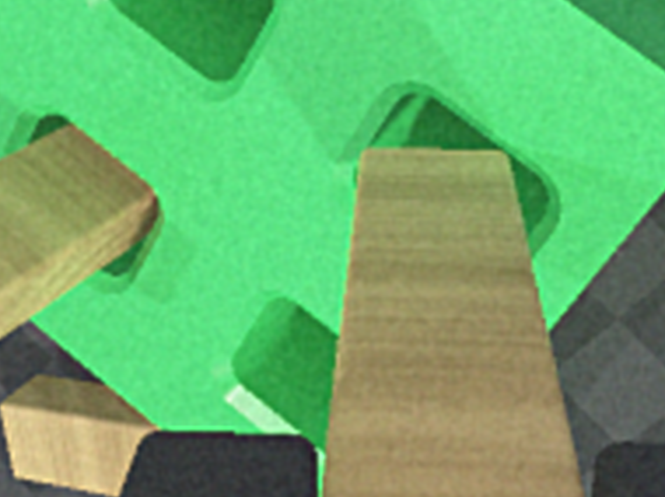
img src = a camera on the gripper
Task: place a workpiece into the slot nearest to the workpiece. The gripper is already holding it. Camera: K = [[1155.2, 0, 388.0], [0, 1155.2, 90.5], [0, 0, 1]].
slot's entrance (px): (442, 194)
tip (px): (433, 199)
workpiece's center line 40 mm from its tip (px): (444, 443)
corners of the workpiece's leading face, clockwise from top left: (359, 147), (509, 150), (504, 250), (358, 246)
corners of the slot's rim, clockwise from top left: (404, 84), (557, 199), (478, 301), (335, 190)
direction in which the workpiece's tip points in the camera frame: [0.02, -0.30, 0.95]
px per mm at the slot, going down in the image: 9.0
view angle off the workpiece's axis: 23 degrees
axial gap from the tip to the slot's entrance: 5.3 mm
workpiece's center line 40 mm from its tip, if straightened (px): (223, 421)
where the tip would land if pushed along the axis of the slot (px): (451, 180)

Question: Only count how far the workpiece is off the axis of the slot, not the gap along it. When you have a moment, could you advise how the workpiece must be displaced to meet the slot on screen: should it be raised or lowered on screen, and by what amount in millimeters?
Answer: Lowered, 1.8 mm

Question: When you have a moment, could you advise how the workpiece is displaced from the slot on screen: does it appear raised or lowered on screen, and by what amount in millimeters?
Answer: Raised, 1.8 mm

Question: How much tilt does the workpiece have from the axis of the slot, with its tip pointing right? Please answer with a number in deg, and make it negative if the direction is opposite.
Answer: -22

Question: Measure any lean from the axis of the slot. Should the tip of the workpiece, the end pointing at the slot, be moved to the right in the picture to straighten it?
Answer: Yes

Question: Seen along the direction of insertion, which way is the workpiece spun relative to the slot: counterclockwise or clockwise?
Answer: It's spun counterclockwise.

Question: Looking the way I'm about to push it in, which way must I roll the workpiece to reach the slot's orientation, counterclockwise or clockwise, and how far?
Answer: Clockwise, 30°.
